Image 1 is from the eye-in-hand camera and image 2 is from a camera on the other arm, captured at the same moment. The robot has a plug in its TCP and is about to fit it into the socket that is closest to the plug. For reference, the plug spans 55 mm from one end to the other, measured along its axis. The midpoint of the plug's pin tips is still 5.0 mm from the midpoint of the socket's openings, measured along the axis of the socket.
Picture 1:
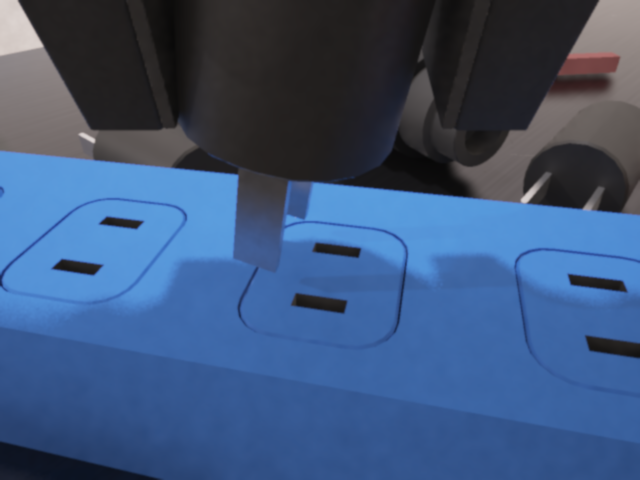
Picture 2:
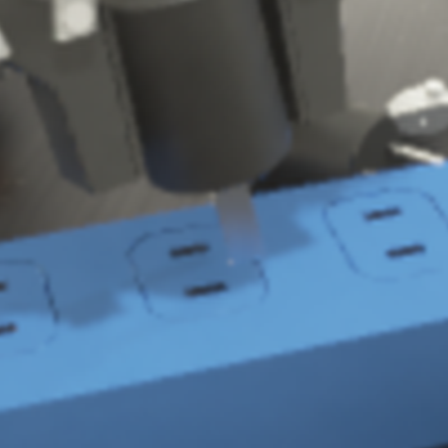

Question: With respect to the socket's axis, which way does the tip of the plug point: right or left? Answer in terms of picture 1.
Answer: left
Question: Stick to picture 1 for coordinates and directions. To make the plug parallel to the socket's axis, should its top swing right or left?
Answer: left
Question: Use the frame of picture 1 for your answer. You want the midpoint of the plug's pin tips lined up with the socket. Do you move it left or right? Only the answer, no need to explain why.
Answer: right
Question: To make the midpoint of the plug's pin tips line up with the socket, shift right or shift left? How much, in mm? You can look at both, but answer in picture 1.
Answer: right, 8.1 mm
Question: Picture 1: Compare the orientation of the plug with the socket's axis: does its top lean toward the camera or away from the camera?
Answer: toward
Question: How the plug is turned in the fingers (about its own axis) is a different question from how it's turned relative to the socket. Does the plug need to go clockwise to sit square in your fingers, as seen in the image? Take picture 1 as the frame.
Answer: No
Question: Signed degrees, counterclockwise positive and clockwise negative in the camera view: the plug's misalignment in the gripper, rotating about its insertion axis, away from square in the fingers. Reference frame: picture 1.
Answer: -18.3°
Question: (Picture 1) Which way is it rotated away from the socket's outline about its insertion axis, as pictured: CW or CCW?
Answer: CW
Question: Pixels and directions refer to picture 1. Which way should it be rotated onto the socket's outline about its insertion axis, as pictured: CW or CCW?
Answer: CCW
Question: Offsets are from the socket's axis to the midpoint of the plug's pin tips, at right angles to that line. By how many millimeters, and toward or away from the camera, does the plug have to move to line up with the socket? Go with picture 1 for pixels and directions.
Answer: 3.2 mm toward the camera.
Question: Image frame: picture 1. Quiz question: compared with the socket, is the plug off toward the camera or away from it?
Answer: Away from it
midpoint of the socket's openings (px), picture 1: [328, 274]
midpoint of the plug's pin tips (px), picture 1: [272, 237]
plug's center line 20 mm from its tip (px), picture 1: [288, 115]
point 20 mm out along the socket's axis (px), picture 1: [329, 151]
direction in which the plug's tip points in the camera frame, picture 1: [-0.15, 0.74, 0.65]
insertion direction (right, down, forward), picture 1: [0.02, 0.82, 0.57]
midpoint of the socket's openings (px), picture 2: [197, 270]
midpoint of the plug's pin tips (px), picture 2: [243, 241]
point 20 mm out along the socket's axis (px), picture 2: [191, 178]
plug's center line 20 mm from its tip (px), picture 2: [216, 149]
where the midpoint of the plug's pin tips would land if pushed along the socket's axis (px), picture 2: [244, 263]
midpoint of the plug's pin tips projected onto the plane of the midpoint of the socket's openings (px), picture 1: [274, 263]
